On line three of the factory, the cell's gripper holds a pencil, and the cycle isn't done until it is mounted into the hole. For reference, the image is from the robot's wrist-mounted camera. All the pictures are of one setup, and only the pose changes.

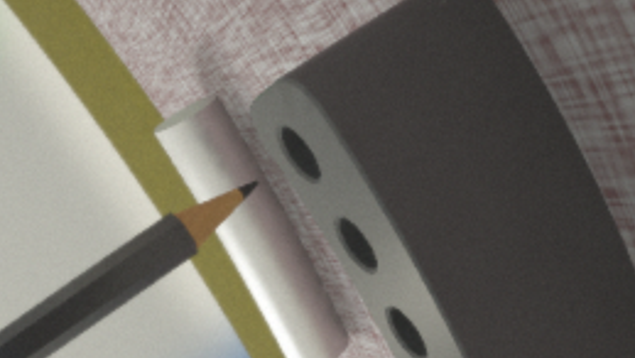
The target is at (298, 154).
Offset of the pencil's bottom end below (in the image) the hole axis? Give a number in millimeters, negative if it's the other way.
0.0
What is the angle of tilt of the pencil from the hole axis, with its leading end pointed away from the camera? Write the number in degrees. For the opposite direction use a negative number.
0
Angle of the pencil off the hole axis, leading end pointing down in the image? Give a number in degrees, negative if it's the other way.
0

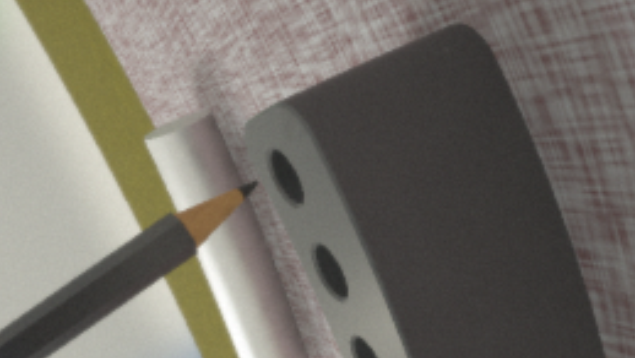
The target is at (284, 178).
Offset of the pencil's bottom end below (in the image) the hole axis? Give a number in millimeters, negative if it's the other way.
-1.7
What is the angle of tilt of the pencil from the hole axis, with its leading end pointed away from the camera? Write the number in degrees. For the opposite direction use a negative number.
-2
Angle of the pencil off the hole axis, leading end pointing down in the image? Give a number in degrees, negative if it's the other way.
-7

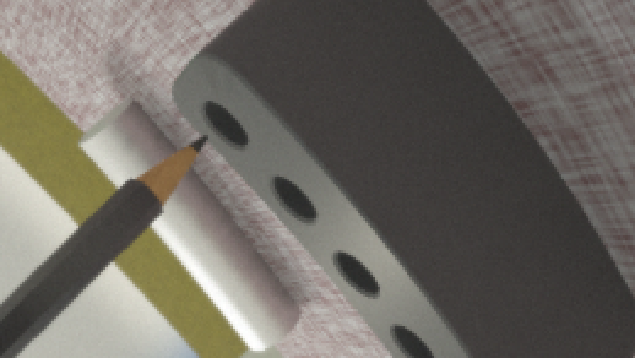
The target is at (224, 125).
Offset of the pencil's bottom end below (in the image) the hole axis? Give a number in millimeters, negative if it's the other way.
-0.8
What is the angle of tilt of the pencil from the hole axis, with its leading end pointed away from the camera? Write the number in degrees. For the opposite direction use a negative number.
0
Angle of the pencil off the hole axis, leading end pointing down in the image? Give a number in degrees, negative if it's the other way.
0

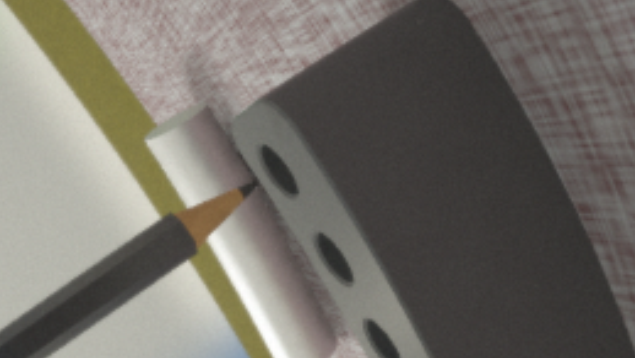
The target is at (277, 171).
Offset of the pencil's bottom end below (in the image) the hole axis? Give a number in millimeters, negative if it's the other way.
-0.5
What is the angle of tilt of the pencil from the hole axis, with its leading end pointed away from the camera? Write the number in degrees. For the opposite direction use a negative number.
0
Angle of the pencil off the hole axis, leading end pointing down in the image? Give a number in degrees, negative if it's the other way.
0

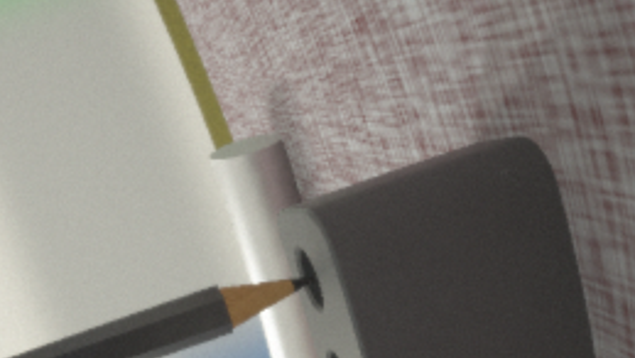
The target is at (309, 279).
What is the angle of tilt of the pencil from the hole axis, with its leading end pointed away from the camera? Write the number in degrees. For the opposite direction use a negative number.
0
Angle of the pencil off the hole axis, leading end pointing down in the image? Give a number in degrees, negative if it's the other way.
1

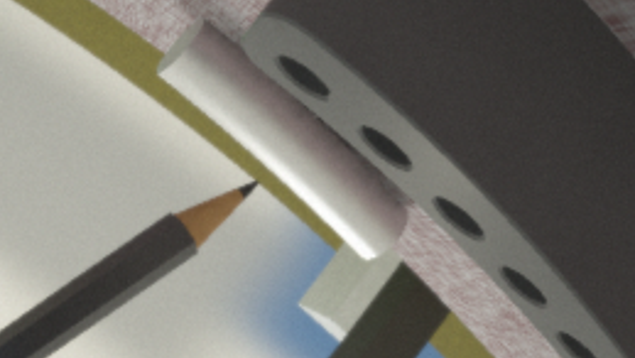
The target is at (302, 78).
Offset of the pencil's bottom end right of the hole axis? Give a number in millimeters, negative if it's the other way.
4.9
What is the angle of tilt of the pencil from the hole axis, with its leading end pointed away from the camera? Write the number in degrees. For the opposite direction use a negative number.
8
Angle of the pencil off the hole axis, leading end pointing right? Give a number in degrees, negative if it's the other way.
17

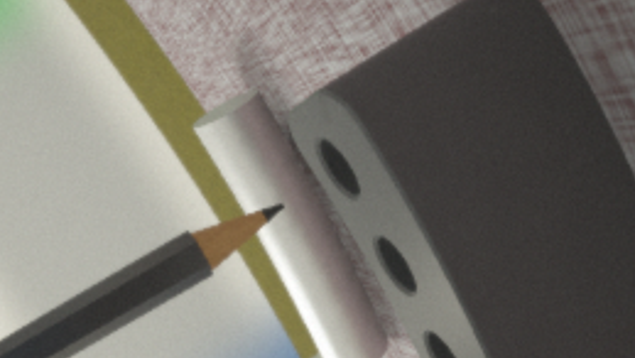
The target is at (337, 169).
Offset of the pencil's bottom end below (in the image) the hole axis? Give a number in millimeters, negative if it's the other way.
0.1
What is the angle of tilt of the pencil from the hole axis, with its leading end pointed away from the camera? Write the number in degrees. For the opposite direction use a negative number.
-2
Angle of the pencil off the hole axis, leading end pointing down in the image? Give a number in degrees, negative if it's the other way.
4

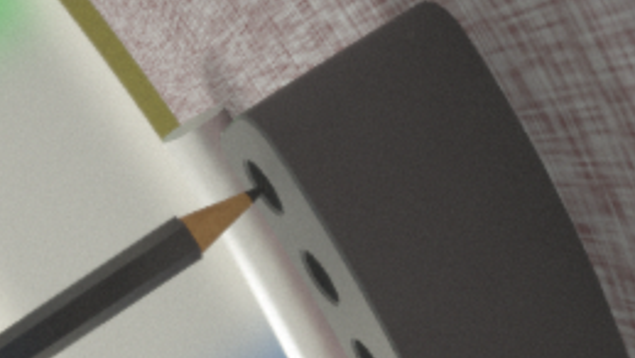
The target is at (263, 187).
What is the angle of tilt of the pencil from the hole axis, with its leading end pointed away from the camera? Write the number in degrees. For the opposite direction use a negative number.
0
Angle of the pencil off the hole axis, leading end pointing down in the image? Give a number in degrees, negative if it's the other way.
0
